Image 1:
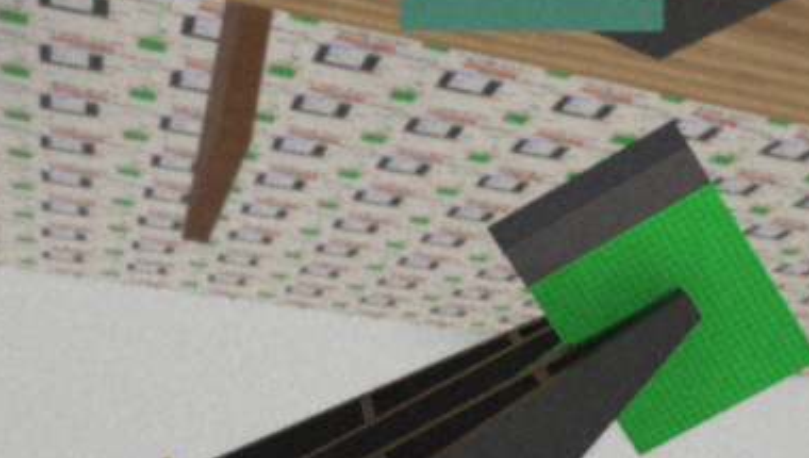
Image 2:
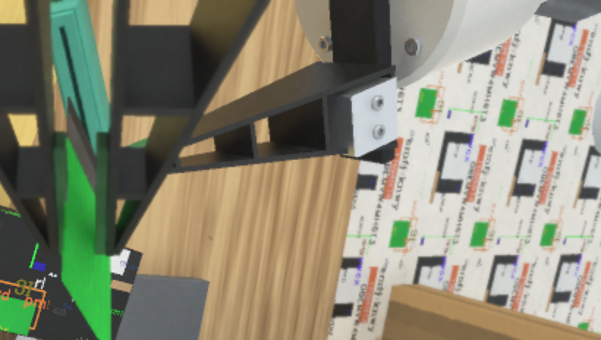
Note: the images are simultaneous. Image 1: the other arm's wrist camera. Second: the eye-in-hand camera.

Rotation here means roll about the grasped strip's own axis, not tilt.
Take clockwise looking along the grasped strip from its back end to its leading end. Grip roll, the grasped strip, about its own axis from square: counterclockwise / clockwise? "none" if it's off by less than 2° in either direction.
Counterclockwise
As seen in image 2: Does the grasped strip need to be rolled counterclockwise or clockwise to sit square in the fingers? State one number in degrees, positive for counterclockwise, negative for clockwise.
-17
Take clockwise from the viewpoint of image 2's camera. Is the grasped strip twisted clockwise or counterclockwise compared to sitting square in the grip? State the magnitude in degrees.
17° counterclockwise
